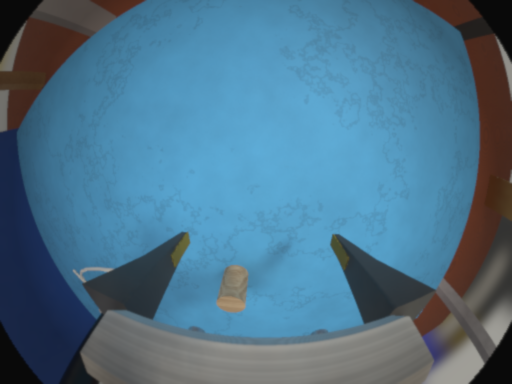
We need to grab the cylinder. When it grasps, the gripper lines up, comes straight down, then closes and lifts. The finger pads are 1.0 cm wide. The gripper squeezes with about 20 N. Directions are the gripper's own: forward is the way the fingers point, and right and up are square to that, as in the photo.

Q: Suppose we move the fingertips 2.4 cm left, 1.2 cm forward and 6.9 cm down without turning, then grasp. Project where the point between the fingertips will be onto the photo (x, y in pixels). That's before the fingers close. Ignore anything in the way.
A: (233, 291)

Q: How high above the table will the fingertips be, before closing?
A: 2.4 cm

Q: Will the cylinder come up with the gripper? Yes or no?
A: Yes

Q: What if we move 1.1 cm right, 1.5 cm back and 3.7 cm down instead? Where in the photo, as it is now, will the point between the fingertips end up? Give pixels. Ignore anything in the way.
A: (274, 293)
